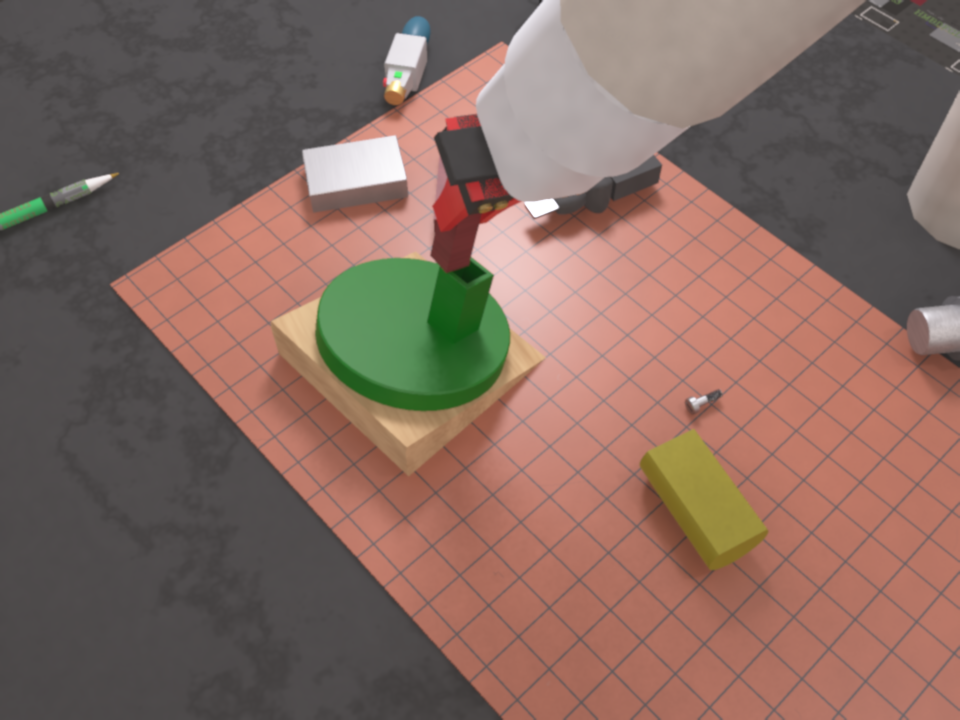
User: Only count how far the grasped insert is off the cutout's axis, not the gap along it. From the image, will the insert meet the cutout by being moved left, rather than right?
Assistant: No
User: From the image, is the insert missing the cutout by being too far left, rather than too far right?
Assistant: Yes
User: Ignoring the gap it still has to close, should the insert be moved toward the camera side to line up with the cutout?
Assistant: Yes
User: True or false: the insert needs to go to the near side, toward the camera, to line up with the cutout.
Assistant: True
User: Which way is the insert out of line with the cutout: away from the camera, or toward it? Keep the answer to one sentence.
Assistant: It is out of line away from the camera.
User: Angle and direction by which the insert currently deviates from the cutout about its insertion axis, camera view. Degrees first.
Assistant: 8.8° clockwise
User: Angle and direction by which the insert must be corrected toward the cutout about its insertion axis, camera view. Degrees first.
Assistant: 8.8° counterclockwise
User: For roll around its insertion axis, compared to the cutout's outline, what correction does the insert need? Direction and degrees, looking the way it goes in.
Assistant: Counterclockwise 8.8°
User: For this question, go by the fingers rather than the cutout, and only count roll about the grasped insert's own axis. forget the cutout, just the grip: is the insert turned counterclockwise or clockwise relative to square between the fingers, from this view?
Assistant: counterclockwise
